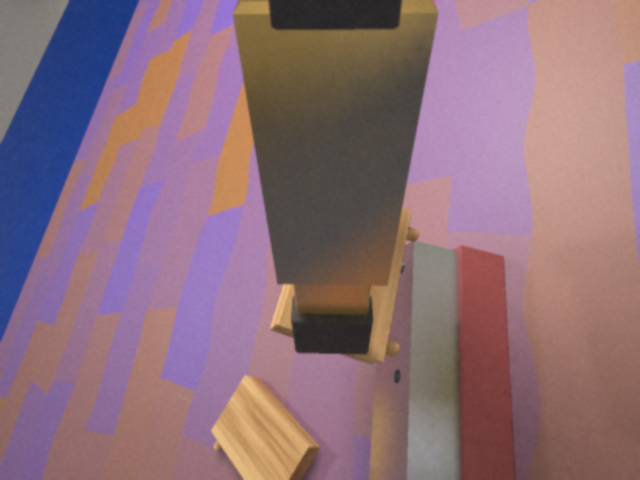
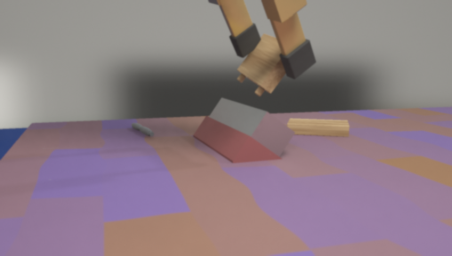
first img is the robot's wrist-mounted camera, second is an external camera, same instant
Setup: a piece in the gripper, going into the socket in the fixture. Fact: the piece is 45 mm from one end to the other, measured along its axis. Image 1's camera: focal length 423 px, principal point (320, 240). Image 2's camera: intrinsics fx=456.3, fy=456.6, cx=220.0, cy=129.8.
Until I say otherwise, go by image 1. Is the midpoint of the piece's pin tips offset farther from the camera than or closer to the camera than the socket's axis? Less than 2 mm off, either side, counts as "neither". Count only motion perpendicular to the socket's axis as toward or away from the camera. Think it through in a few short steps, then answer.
Image 1: leading end at (407, 290), socket at (399, 319)
Image 2: leading end at (247, 87), socket at (259, 113)
Let g be the gap along the axis, d the offset away from image 1's camera, and s the offset downward in image 1
s ≈ -12.3 mm
In image 1 it looks -1.1 mm out along the axis: 0.88 g + 0.47 d + 0.02 s = -1.1
In image 2 it looks -19.2 mm across the axis (right is positive): 0.99 d - 0.15 s = -19.2
Solving: g = 10.4 mm, d = -21.3 mm
Final answer: Closer
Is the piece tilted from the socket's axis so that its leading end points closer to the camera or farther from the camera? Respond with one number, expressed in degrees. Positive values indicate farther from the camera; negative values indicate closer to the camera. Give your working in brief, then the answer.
If it were straight, the piece would be seen about 61° from end-on
It's seen about 64° from end-on
Its back end leans 64 - 61 = 3° farther from the camera, so its leading end points closer to the camera
Final answer: -3
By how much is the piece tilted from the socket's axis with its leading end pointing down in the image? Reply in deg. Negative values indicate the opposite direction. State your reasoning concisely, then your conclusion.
Leading end at (407, 290)
10 mm back along its center line: (384, 280)
If it were straight, that would be at (383, 285)
The difference has a component of 4.2 px up in the image
At about 2.67 px/mm, that's 4.2 / 2.67 = 1.6 mm
Its back end leans asin(1.6 / 10) = 9° that way, so its leading end points down in the image
Final answer: 9
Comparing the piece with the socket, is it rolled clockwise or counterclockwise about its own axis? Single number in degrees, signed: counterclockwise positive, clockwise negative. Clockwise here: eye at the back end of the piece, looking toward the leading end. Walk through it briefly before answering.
Across its leading end, its midline runs from (395, 357) to (417, 231)
Matched to the socket, that would run from (394, 357) to (418, 230)
So it's rolled about 2° counterclockwise
Final answer: 2
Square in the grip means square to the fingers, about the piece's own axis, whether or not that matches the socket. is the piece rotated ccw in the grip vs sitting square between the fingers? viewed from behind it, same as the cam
no
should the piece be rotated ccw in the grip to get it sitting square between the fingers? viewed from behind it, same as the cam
yes
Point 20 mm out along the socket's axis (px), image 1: (357, 311)
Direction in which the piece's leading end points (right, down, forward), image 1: [0.91, 0.37, 0.21]
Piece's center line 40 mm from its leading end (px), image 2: (277, 47)
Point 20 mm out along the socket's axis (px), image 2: (272, 93)
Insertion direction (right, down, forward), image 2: [-0.55, 0.83, -0.04]
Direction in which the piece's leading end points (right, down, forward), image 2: [-0.59, 0.80, 0.11]
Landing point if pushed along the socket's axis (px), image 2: (240, 98)
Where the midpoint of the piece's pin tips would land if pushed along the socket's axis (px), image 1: (430, 295)
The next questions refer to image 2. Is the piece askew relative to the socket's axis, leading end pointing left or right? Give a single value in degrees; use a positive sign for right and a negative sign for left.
-3
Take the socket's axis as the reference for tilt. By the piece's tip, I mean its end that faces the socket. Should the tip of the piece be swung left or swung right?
It should be swung right.
